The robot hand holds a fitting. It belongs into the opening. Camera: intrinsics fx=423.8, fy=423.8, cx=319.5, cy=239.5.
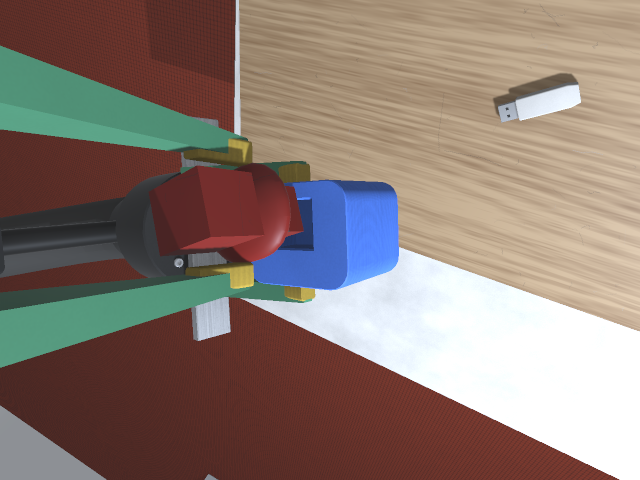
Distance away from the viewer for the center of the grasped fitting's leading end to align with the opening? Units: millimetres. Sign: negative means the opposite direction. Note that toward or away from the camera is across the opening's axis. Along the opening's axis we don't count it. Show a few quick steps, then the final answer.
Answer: Tip at (283, 215), opening at (291, 224)
Gap along the axis ≈ 1.2 mm
Pushed straight in, it lands at (285, 215)
Its miss has a component of 5.8 px away from the viewer
Scale that way ≈ 1.96 px/mm
Offset = 5.8 / 1.96 = 3.0 mm
Answer: -3.0
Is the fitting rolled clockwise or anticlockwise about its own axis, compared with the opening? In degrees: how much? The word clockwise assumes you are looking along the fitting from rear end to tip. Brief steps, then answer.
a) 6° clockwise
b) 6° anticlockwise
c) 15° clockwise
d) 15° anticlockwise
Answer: Across its tip, its midline runs from (278, 194) to (287, 235)
Matched to the opening, that would run from (282, 193) to (283, 236)
So it's rolled about 15° anticlockwise
Answer: d
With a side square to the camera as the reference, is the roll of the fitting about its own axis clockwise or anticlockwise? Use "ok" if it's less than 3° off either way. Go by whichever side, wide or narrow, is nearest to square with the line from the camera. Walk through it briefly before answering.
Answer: Across its tip, its midline runs from (278, 194) to (287, 235)
Square to the camera, that would run from (283, 193) to (282, 236)
So it's rolled about 17° anticlockwise
Answer: Anticlockwise
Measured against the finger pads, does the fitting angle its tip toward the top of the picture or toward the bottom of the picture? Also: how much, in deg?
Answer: 0°
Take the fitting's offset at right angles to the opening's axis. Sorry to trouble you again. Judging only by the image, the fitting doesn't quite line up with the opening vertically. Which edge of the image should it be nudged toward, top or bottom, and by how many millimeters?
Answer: Bottom, 3.9 mm
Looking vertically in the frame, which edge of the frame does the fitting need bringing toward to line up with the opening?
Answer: The bottom edge
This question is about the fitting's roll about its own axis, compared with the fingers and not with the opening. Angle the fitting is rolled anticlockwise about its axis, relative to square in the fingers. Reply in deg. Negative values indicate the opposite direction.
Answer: 15
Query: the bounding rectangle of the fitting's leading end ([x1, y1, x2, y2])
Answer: [263, 188, 303, 240]
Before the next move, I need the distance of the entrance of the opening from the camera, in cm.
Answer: 16.7 cm
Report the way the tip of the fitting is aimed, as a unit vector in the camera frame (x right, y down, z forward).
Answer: [0.58, -0.03, 0.82]
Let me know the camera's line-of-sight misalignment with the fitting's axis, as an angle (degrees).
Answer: 40°
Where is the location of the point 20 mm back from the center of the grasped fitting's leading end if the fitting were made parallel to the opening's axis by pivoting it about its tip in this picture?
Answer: (246, 217)
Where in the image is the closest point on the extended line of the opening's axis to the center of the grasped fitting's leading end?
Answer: (289, 224)
